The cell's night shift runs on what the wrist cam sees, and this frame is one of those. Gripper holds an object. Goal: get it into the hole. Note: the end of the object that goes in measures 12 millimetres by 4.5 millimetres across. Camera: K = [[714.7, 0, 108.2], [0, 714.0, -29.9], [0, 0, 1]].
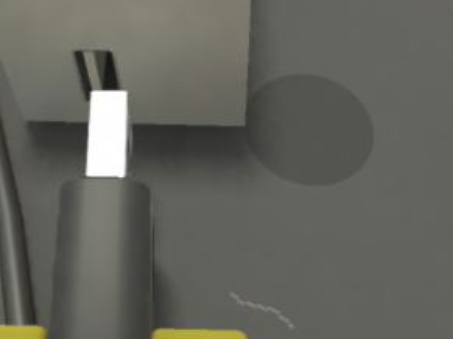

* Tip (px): (112, 113)
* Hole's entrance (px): (98, 77)
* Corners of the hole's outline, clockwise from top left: (73, 50), (111, 50), (121, 102), (86, 101)
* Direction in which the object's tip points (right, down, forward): [0.04, -0.78, 0.63]
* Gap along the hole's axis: 7.0 mm
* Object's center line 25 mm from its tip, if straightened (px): (90, 322)
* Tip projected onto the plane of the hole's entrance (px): (117, 67)
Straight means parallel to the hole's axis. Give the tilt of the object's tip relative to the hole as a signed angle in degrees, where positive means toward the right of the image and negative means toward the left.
-3°
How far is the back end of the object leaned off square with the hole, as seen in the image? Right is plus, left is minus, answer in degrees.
3°
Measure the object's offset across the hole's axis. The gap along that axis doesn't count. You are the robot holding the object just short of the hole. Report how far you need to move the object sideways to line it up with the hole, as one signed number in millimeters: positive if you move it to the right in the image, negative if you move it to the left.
-2.4 mm
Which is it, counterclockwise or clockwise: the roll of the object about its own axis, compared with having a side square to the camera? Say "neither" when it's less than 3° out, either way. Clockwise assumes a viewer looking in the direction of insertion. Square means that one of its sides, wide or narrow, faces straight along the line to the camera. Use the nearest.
Counterclockwise
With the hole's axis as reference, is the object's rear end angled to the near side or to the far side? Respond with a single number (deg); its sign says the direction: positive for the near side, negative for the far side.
-3
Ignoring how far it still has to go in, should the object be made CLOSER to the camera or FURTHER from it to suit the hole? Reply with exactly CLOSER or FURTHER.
FURTHER
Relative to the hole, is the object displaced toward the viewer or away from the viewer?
Toward the viewer
